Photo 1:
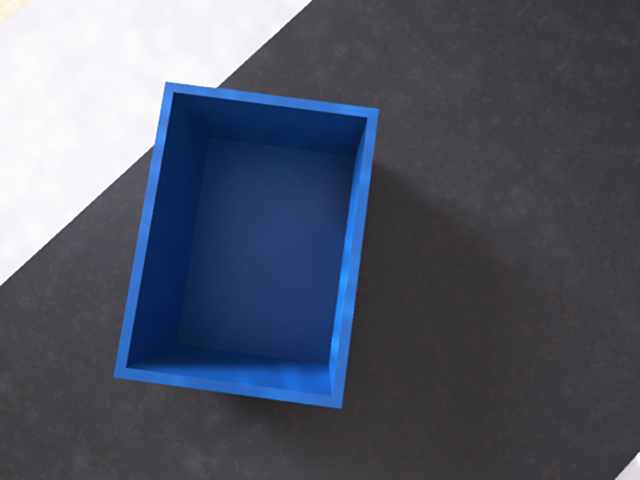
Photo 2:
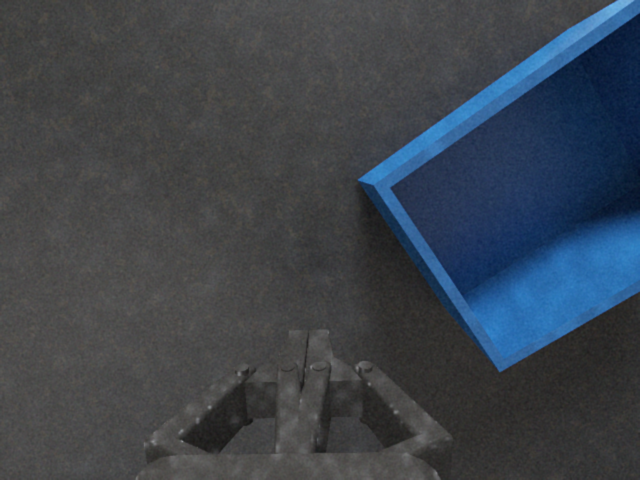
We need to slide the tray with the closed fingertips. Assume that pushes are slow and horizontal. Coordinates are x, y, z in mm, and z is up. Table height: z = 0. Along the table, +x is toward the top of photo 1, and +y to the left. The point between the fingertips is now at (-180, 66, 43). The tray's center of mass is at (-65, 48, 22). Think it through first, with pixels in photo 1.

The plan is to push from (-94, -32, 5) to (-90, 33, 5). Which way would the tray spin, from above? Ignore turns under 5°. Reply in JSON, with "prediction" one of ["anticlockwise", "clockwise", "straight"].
Center of mass: (262, 245)
Path: (424, 304) to (297, 296)
Looking along the push, its line passes 23 mm left of the center of mass.
Pushing on the left turns it clockwise.
Answer: {"prediction": "clockwise"}
